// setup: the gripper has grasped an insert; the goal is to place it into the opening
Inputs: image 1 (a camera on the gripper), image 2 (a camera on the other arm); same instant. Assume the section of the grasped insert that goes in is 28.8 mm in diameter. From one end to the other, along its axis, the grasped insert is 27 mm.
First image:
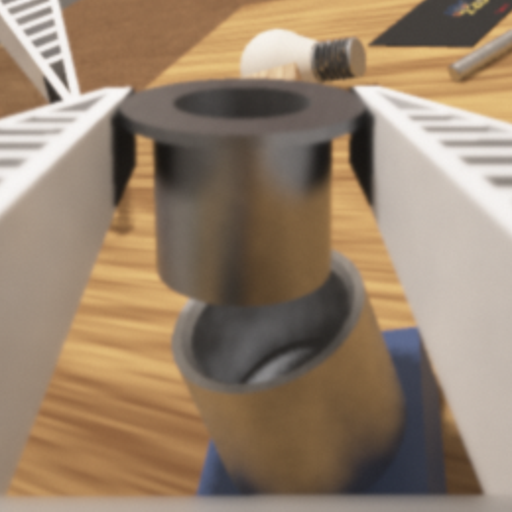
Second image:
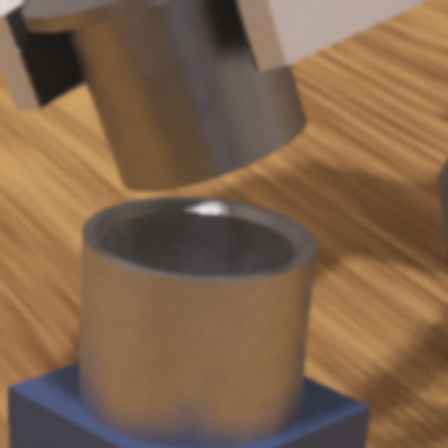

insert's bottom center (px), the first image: (243, 262)
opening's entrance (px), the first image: (266, 310)
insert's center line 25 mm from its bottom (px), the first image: (242, 115)
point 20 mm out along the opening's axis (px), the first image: (226, 215)
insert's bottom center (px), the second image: (213, 150)
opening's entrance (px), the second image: (199, 236)
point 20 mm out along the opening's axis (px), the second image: (207, 102)
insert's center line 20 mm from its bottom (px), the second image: (169, 15)
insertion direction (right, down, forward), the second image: [-0.07, 0.84, 0.54]
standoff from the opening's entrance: 1.24 cm
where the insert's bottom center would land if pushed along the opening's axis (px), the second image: (208, 231)
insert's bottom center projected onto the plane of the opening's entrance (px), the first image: (267, 320)
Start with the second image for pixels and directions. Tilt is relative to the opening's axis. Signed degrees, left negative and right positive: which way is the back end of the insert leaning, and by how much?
-22°
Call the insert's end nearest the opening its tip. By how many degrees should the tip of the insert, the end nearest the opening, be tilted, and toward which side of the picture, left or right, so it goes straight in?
22° to the left
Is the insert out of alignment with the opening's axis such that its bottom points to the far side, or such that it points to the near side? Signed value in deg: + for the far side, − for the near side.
-1
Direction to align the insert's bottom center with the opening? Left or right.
left
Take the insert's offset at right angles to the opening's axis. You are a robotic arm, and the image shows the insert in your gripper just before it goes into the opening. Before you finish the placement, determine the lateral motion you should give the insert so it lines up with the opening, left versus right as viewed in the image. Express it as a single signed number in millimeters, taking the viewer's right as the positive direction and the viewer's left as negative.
-1.3 mm
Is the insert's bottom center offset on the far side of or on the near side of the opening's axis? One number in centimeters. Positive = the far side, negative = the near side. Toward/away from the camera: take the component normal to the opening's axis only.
0.25
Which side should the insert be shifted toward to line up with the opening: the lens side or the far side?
the lens side
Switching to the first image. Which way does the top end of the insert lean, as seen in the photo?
Right
